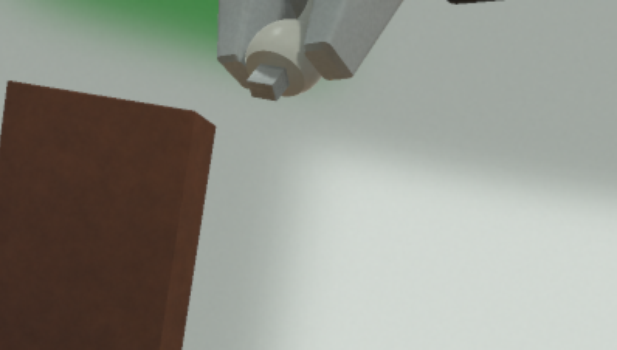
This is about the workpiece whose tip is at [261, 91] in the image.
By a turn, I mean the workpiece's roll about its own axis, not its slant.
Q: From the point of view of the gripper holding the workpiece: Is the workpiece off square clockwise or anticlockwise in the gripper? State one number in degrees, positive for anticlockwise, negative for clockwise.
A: 15.6
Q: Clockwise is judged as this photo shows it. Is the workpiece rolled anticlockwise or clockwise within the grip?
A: Clockwise
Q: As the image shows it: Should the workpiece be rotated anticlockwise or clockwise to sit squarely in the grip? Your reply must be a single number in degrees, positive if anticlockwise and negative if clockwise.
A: 15.6
